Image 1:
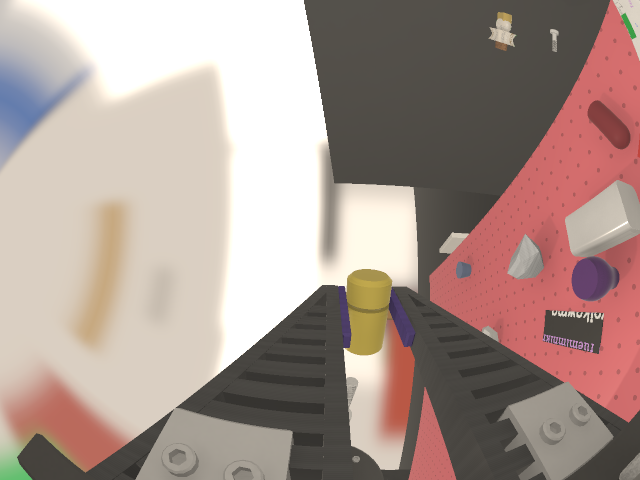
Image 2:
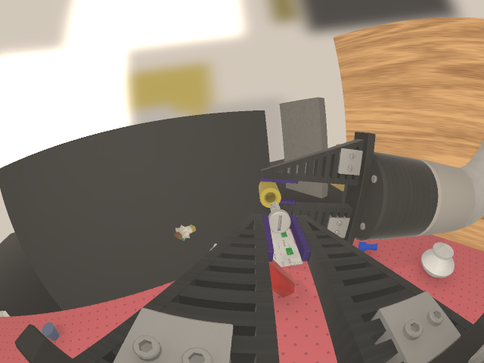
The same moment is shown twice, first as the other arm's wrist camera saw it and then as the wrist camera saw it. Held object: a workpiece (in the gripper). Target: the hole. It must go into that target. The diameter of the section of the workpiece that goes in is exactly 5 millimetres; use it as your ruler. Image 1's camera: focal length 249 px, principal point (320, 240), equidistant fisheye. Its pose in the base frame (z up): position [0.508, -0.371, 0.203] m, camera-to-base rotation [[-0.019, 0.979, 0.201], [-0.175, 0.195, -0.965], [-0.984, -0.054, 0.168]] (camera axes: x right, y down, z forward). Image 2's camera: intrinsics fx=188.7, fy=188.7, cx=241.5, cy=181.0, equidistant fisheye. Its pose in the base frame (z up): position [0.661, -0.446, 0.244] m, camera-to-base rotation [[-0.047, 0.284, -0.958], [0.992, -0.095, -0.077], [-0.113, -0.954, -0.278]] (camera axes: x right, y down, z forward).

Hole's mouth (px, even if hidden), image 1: (362, 344)
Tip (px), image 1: (351, 381)
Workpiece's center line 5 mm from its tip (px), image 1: (348, 390)
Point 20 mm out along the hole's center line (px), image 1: (355, 387)
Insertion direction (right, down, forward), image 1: [0.03, -0.98, -0.20]
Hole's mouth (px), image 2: (270, 198)
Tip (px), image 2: (274, 206)
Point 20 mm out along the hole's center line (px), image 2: (274, 212)
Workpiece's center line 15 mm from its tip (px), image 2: (277, 216)
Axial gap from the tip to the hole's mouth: 16.6 mm
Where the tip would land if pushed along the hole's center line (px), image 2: (271, 195)
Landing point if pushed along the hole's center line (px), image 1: (356, 344)

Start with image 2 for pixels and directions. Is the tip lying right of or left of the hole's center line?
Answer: Right

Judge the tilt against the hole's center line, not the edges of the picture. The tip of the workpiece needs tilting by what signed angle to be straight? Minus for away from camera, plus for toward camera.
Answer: +7°

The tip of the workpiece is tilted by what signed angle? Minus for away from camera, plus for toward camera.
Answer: -7°
